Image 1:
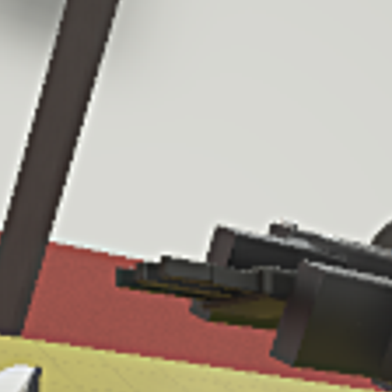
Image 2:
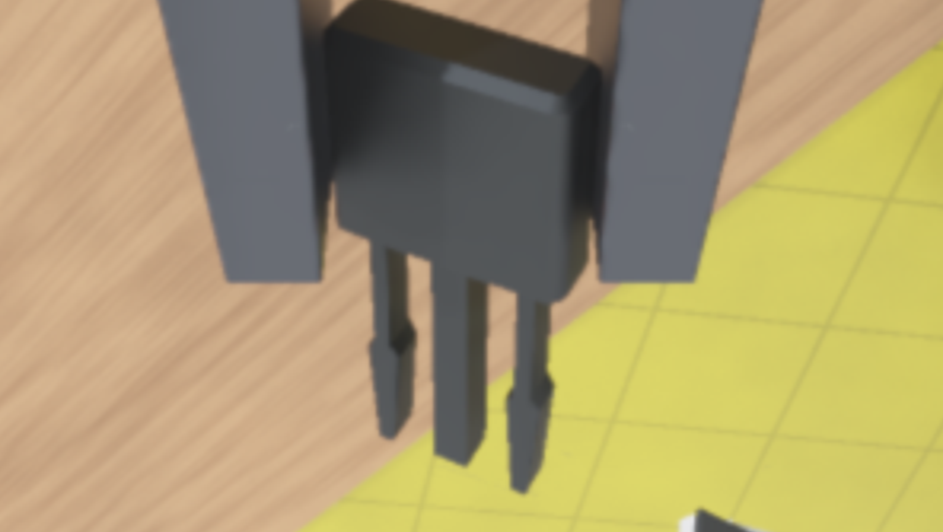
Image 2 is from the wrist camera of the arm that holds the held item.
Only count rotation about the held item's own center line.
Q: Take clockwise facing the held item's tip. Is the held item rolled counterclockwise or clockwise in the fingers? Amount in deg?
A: counterclockwise, 27°
